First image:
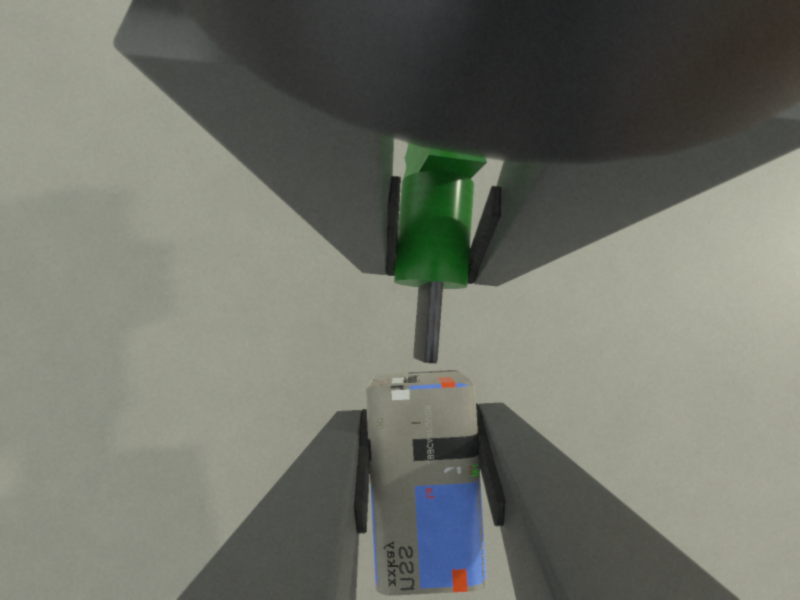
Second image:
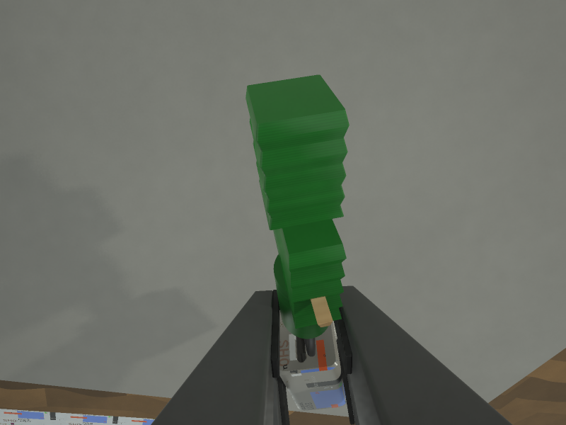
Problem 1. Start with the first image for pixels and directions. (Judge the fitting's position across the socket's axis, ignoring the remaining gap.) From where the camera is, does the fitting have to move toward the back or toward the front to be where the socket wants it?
back
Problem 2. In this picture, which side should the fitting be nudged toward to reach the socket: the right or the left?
It should be nudged toward the left.
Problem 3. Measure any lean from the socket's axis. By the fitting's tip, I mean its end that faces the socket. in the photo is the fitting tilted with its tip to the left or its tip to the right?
left
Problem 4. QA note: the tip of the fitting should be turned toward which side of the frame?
Right
